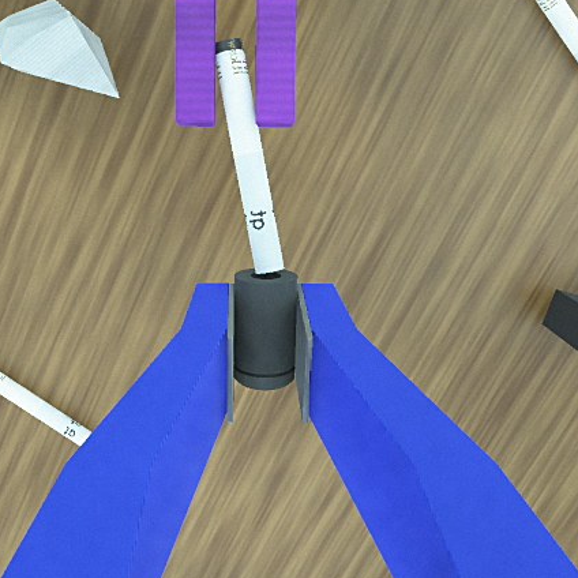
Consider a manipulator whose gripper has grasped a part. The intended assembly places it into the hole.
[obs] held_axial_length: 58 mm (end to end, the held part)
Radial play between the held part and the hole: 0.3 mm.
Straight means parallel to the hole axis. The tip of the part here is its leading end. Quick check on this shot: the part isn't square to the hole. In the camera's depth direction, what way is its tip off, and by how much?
Toward the camera, 7°
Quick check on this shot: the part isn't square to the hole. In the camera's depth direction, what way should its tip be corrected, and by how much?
Away from the camera, 7°
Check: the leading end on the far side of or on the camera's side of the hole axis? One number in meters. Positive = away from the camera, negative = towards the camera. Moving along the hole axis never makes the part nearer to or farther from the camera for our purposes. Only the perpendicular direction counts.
0.0011
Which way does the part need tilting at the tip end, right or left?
Left
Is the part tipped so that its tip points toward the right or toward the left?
Its tip points toward the right.
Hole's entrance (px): (265, 275)
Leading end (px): (269, 270)
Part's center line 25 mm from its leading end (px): (252, 175)
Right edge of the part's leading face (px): (284, 268)
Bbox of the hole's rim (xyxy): [250, 271, 281, 279]
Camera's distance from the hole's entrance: 16.0 cm
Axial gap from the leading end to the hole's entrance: 0.0010 m
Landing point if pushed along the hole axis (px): (269, 274)
